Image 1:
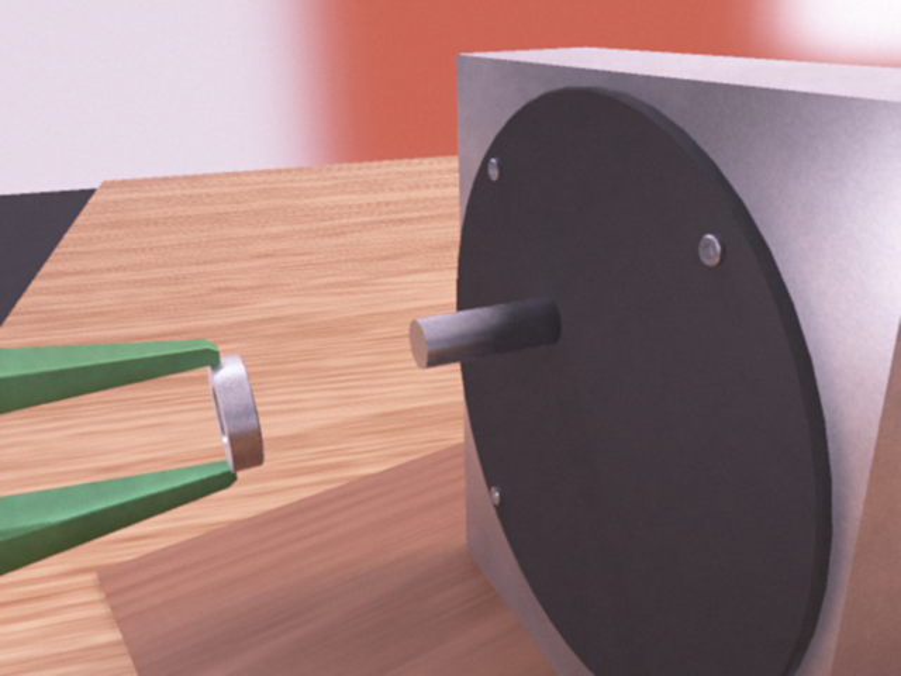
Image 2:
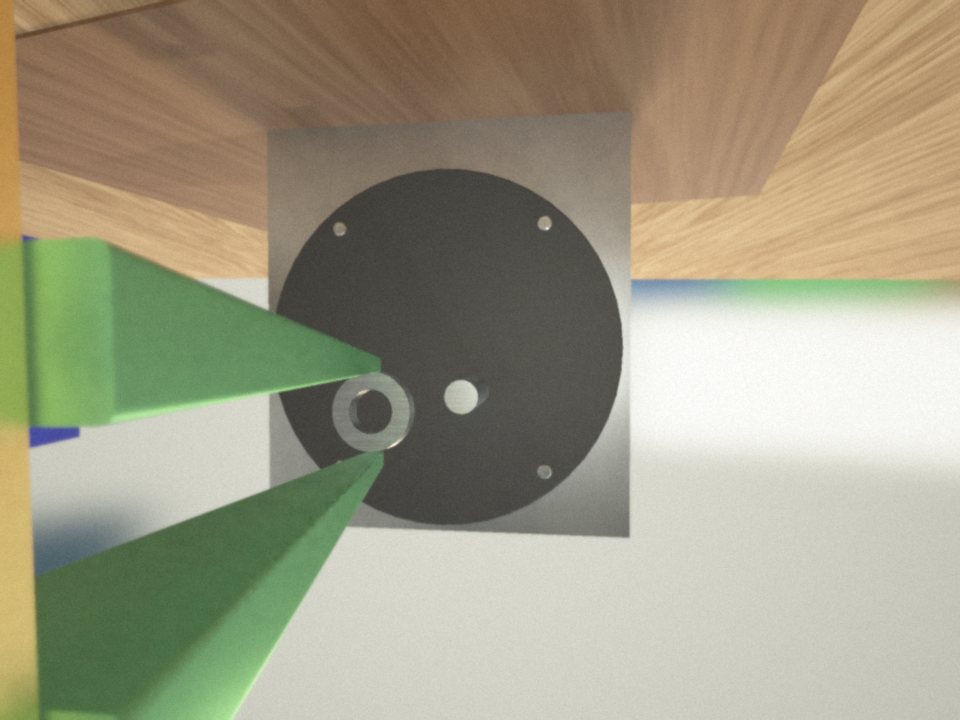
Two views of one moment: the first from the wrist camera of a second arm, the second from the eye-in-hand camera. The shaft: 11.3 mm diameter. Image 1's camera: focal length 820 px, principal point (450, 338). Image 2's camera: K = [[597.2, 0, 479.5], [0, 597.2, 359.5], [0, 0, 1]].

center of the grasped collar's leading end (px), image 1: (250, 409)
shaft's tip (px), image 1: (418, 344)
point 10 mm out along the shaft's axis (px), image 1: (374, 352)
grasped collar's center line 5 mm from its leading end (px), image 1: (223, 415)
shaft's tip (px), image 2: (461, 397)
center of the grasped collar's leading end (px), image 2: (377, 410)
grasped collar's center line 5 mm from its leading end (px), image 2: (371, 411)
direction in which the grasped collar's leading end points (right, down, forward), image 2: [0.14, 0.02, 0.99]
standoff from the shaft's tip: 39.8 mm
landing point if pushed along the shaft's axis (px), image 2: (412, 398)
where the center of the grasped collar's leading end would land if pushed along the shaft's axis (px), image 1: (447, 370)
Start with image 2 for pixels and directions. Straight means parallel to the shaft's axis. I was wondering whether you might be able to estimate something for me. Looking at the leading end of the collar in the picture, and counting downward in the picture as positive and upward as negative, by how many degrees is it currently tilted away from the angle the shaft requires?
+2°
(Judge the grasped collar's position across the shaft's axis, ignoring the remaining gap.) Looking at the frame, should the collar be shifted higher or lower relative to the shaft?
Higher
